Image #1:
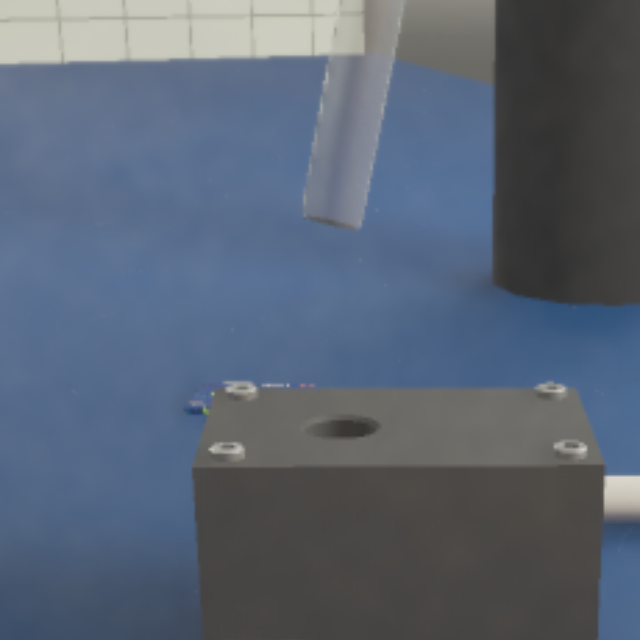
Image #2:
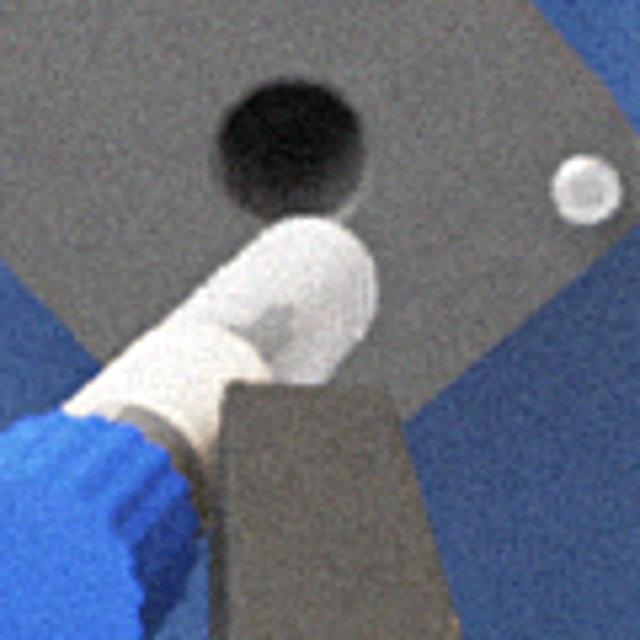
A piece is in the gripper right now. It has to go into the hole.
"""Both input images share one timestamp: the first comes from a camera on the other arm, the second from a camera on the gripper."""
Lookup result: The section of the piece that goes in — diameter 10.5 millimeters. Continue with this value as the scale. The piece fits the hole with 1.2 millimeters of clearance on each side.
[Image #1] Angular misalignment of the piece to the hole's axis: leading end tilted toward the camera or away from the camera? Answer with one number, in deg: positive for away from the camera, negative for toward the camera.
-5
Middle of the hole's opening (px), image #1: (340, 426)
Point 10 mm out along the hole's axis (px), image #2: (297, 185)
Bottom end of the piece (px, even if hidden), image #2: (310, 285)
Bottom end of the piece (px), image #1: (330, 222)
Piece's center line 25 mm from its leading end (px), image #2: (249, 351)
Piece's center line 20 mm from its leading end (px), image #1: (352, 103)
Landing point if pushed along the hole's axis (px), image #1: (336, 425)
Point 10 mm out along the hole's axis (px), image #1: (339, 372)
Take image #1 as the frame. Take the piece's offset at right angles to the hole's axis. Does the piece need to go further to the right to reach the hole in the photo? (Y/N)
Y
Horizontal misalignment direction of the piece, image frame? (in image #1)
left
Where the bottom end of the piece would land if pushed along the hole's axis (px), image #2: (291, 170)
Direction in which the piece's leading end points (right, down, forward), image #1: [-0.22, 0.92, 0.32]
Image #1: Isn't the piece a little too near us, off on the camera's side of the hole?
No
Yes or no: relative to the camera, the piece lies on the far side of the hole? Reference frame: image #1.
Yes
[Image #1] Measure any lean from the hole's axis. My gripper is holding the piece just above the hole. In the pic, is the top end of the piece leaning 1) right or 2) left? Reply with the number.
1
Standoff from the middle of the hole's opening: 36 mm
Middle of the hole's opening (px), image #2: (292, 157)
